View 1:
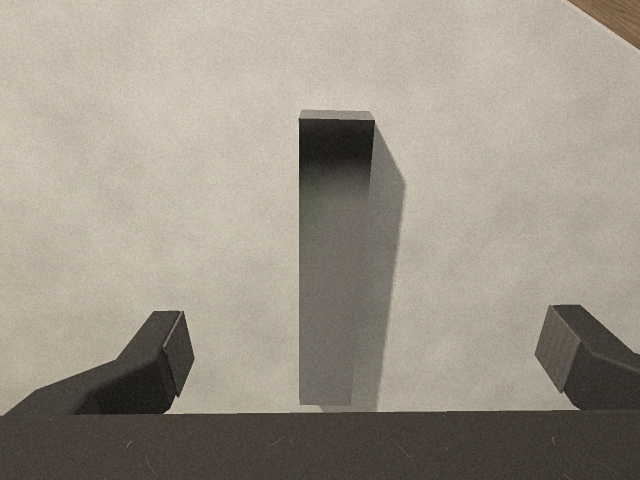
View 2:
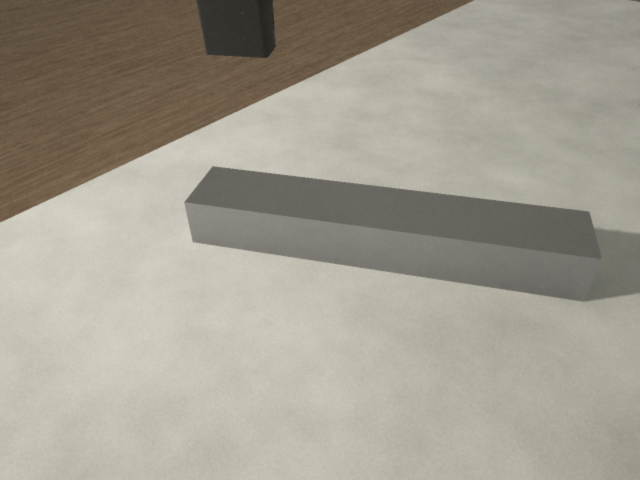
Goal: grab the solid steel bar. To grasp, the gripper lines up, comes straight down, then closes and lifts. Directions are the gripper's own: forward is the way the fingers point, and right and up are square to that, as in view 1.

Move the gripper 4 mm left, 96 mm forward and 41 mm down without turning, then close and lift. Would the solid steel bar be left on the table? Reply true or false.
false
